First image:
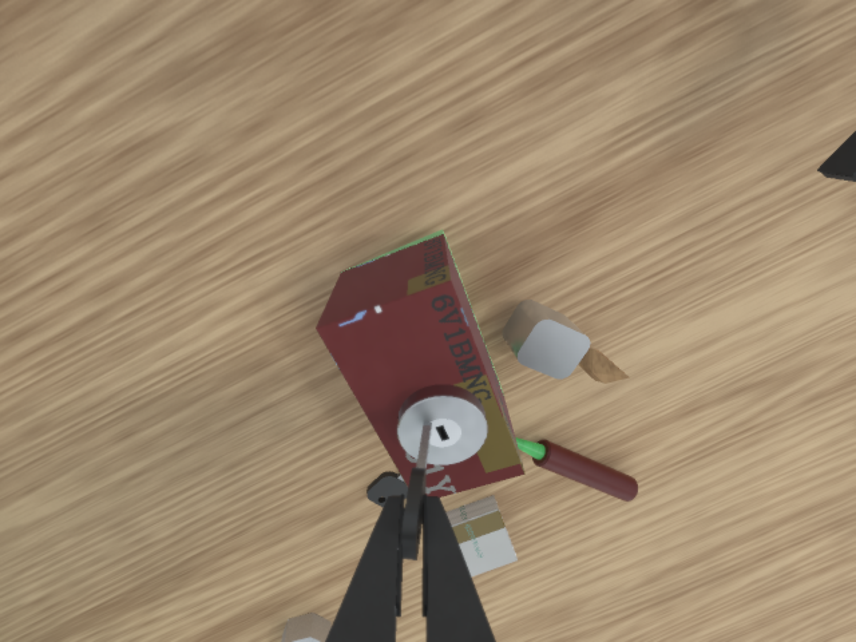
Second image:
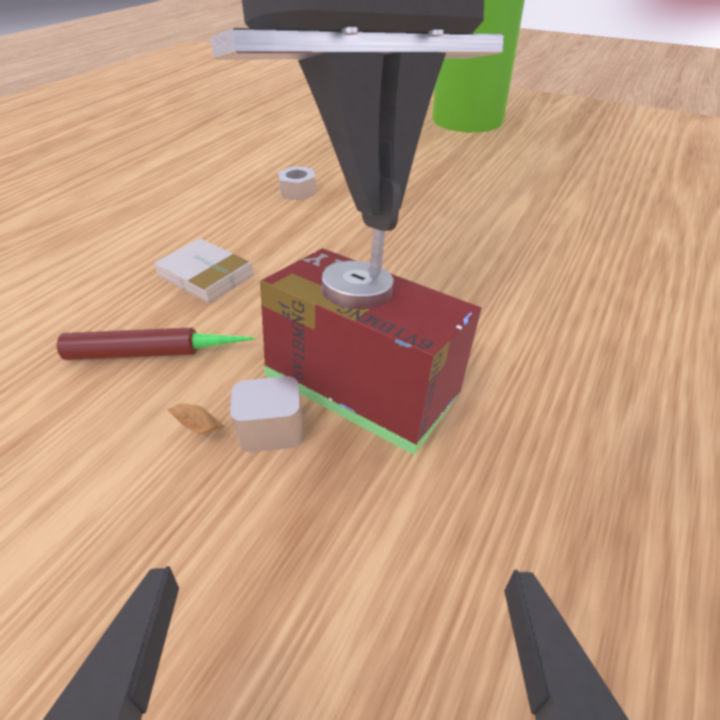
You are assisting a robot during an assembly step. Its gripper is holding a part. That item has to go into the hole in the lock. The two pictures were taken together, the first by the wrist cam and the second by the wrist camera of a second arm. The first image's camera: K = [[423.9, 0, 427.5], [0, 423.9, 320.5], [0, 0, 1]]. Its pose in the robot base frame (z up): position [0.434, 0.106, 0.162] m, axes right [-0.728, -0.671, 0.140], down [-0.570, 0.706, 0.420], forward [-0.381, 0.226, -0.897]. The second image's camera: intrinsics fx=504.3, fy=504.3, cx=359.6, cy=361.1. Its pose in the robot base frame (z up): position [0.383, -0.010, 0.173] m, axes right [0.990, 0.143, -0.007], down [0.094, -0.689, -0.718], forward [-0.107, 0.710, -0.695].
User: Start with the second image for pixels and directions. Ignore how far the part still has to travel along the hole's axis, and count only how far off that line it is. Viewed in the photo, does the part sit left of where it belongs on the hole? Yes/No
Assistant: No
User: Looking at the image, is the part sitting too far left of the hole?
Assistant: No
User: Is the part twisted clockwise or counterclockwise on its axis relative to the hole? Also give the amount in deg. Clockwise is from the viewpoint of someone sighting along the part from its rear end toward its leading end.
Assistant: Clockwise, 22°
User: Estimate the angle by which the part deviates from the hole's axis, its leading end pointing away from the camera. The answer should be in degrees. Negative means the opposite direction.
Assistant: -13
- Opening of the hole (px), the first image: [442, 433]
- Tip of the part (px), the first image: [428, 424]
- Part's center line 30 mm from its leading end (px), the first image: [414, 515]
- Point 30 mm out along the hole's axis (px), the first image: [447, 513]
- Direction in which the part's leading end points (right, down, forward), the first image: [0.12, -0.61, 0.78]
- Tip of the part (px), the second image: [373, 277]
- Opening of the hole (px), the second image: [357, 276]
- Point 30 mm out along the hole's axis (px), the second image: [363, 204]
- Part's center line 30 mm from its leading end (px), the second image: [380, 201]
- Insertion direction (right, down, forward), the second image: [-0.07, 0.79, 0.61]
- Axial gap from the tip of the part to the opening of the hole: 0.6 mm
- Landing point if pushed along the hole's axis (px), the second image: [373, 279]
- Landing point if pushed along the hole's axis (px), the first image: [428, 422]
